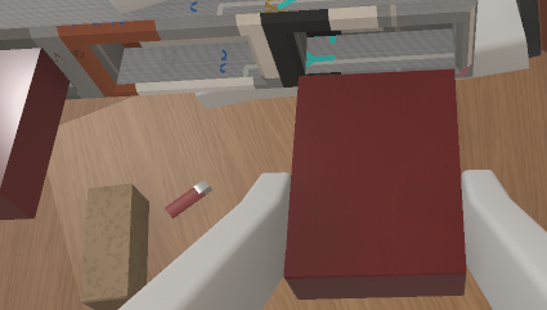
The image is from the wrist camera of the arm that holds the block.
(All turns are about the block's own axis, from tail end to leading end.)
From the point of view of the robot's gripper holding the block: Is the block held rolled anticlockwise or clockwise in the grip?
Anticlockwise
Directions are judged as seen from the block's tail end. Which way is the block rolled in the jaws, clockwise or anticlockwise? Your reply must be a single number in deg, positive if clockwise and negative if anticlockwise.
-4
